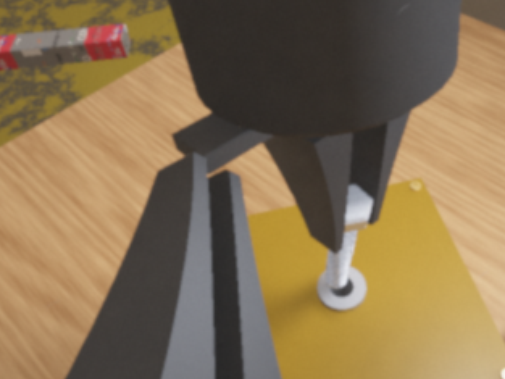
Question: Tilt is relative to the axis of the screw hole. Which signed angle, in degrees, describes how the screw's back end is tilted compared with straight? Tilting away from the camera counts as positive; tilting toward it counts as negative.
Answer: -5°
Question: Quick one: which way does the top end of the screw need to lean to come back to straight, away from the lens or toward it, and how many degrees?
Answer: Away from the lens, 5°
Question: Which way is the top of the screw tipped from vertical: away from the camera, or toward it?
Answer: toward
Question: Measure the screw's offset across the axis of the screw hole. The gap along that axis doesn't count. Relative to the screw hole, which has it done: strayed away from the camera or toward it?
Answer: away
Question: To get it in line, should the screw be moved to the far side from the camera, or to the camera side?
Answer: To the camera side, 3 mm.
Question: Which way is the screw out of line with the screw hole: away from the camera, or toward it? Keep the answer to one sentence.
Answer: It is out of line away from the camera.
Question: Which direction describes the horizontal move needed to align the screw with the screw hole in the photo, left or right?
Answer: Right
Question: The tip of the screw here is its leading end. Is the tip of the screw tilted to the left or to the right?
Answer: The tip is tilted to the left.
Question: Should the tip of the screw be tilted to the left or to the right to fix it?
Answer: The tip should be tilted to the right.
